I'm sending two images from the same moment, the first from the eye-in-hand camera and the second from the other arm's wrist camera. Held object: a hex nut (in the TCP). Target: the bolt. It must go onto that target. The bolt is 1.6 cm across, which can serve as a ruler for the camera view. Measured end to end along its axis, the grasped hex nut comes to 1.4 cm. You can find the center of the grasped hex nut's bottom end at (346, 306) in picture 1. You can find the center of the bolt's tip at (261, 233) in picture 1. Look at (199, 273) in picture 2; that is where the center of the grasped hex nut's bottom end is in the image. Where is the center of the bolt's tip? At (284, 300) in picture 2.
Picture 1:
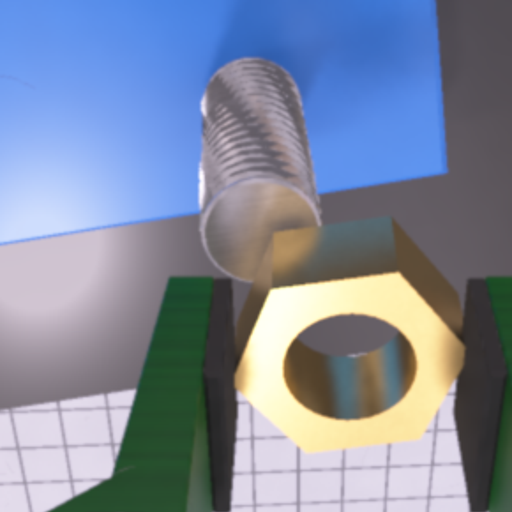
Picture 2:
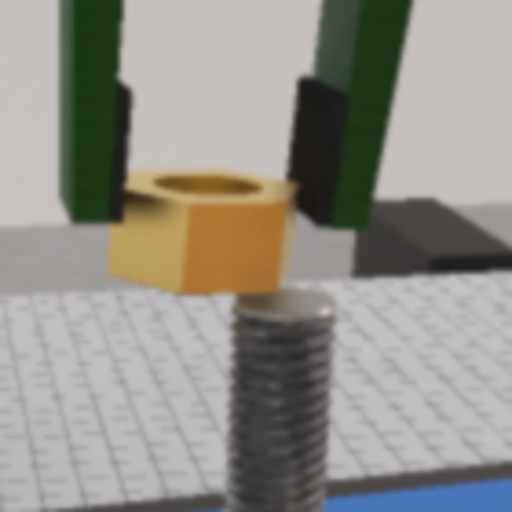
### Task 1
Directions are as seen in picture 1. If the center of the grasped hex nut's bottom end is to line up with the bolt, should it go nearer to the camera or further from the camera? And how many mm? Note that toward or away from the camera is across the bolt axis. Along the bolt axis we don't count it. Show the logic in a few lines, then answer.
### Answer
Picture 1: leading end at (346, 306), bolt at (261, 233)
Picture 2: leading end at (199, 273), bolt at (284, 300)
Let g be the gap along the axis, d the offset away from picture 1's camera, and s the offset to the right in picture 1
s ≈ 9.6 mm
In picture 1 it looks 10.3 mm out along the axis: 0.5 g + 0.87 d - 0.06 s = 10.3
In picture 2 it looks 3.8 mm out along the axis: 0.96 g + 0.26 d - 0.1 s = 3.8
Solving: g = 1.9 mm, d = 11.4 mm
Answer: 11.4 mm nearer
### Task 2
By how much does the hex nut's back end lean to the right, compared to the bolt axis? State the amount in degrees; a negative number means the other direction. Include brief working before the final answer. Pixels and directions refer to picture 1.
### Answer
Leading end at (346, 306)
10 mm back along its center line: (348, 351)
If it were straight, that would be at (354, 350)
The difference has a component of 5.6 px to the left
At about 8.0 px/mm, that's 5.6 / 8.0 = 0.7 mm
Its back end leans asin(0.7 / 10) = 4° that way, so its leading end points to the right
Answer: -4
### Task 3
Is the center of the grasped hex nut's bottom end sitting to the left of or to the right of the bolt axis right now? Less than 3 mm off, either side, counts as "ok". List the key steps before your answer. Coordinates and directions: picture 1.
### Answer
Leading end at (346, 306), bolt at (261, 233)
Gap along the axis ≈ 1.9 mm
Pushed straight on, it lands at (344, 298)
Its miss has a component of 73.7 px to the right
Scale that way ≈ 7.65 px/mm
Offset = 73.7 / 7.65 = 9.6 mm
Answer: Right
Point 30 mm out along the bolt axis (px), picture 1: (272, 375)
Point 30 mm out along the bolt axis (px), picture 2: (296, 92)
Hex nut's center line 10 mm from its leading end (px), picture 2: (205, 208)
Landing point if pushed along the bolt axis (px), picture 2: (198, 285)
